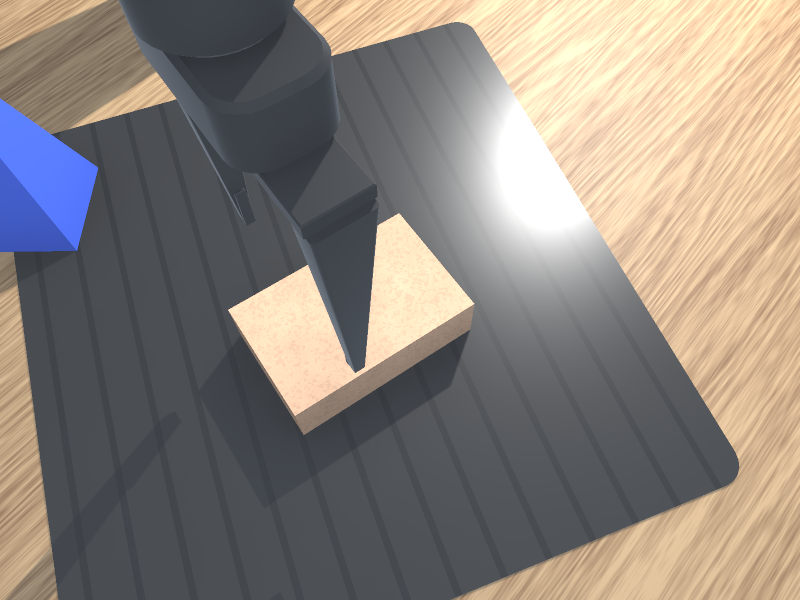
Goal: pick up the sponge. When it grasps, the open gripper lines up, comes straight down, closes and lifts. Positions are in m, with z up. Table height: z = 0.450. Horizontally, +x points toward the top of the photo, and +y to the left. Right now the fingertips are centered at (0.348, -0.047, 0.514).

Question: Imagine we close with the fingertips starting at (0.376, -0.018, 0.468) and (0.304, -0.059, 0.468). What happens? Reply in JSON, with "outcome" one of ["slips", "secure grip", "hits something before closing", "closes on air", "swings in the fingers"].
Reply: {"outcome": "secure grip"}
